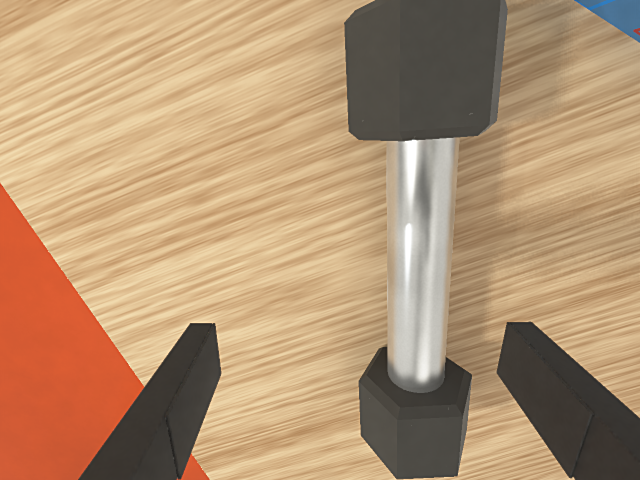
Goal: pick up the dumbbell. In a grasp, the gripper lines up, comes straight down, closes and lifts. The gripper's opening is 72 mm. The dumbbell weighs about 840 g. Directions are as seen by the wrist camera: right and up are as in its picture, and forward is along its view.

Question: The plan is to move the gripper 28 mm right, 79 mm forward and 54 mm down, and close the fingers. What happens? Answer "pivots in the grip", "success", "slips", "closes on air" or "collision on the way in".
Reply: pivots in the grip

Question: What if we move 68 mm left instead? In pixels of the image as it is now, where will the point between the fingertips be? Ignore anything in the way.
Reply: (95, 348)

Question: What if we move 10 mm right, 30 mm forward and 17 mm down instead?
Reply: (378, 371)

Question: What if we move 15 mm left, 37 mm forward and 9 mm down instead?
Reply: (308, 340)

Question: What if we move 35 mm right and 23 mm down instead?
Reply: (498, 440)

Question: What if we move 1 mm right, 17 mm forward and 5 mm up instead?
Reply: (355, 314)

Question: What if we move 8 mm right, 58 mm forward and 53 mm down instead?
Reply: (362, 430)

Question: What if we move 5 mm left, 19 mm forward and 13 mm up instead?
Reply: (336, 286)

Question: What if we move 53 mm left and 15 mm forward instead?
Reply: (176, 333)
